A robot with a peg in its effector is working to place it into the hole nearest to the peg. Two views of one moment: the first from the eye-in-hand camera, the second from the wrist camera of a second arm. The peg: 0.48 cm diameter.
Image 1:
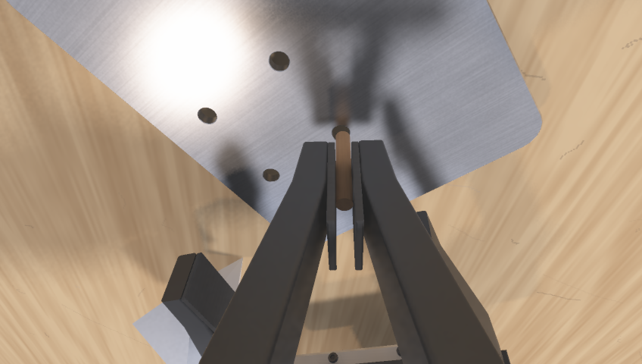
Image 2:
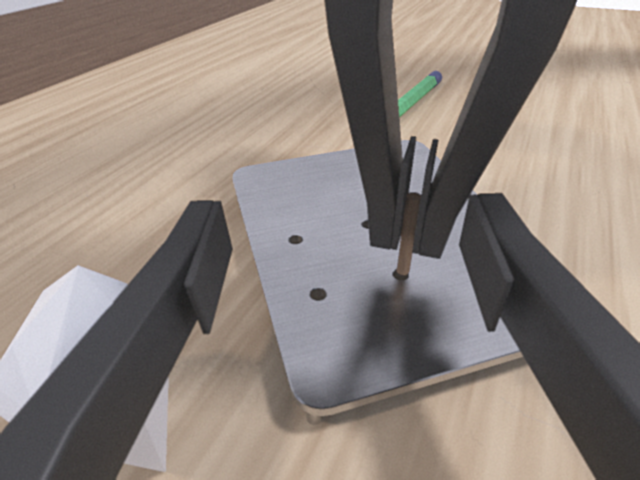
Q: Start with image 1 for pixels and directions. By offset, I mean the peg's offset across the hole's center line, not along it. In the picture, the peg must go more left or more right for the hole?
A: More left
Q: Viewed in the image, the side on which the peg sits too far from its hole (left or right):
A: Right
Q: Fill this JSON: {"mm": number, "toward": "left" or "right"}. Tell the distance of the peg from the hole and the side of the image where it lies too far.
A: {"mm": 0.6, "toward": "right"}
